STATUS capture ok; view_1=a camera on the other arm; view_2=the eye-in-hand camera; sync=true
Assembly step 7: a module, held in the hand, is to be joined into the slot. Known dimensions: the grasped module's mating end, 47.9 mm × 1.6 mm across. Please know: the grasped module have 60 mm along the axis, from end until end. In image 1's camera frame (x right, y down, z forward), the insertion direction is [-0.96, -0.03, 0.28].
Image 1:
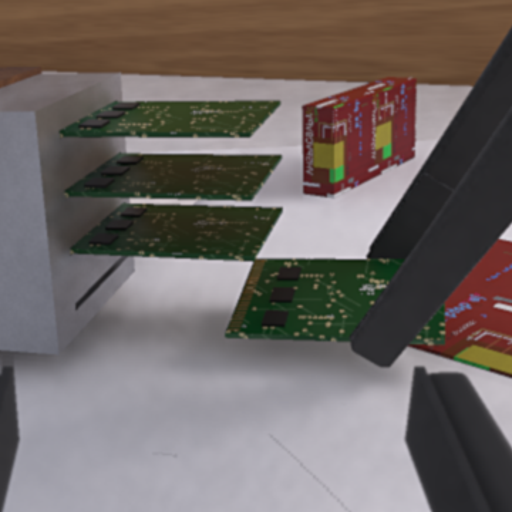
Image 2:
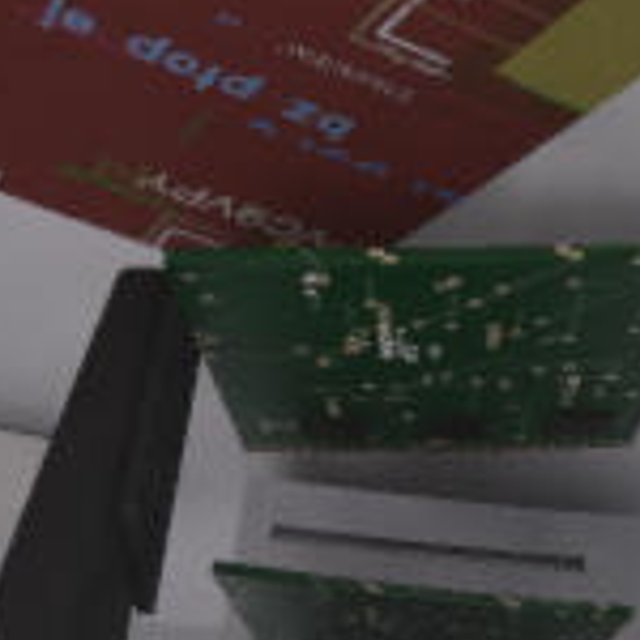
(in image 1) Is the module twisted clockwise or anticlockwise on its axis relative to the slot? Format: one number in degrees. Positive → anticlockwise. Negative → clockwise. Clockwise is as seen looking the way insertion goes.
7.1
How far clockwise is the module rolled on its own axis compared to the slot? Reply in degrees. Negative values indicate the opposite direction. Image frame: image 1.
-7.1
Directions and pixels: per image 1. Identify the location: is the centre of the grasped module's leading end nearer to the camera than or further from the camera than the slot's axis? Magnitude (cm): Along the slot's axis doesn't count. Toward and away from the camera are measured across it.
Further, 0.15 cm
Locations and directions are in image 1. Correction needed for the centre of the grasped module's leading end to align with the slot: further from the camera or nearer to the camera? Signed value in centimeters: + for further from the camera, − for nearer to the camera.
-0.15
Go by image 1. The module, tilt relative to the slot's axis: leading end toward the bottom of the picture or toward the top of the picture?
Down
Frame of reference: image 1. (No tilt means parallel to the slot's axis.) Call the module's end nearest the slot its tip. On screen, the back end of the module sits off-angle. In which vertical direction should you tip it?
Down
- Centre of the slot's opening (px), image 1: (103, 278)
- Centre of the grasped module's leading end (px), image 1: (240, 295)
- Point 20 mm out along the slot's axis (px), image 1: (163, 281)
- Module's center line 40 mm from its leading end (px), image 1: (373, 297)
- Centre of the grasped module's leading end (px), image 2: (437, 446)
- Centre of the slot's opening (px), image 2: (427, 550)
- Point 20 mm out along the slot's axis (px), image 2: (431, 520)
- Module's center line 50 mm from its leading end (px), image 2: (447, 300)
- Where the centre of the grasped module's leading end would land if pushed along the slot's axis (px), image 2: (428, 530)
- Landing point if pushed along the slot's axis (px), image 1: (105, 287)
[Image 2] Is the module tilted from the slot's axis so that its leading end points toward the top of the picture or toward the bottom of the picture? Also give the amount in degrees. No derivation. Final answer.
Up, 1.9°
